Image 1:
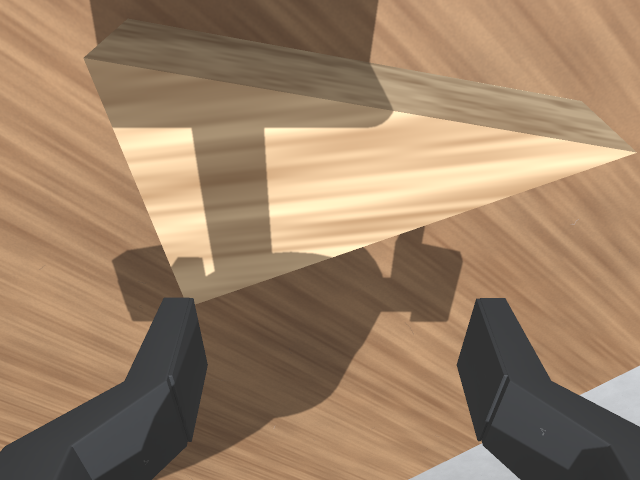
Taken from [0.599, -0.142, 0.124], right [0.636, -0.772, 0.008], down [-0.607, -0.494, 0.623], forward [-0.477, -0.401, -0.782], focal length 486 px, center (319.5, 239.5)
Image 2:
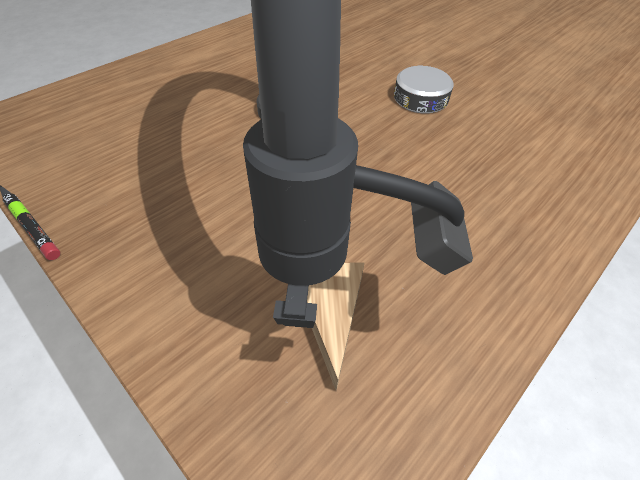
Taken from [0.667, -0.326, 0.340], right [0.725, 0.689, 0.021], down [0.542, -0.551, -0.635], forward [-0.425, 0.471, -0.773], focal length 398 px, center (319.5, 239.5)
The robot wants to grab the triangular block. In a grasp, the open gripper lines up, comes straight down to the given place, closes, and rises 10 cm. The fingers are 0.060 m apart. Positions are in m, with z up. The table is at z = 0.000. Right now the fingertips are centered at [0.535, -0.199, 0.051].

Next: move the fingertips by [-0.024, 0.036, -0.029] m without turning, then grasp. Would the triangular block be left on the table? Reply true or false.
true

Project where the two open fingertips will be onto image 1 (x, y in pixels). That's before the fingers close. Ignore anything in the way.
[56, 239] and [282, 240]

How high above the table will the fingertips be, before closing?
0.023 m
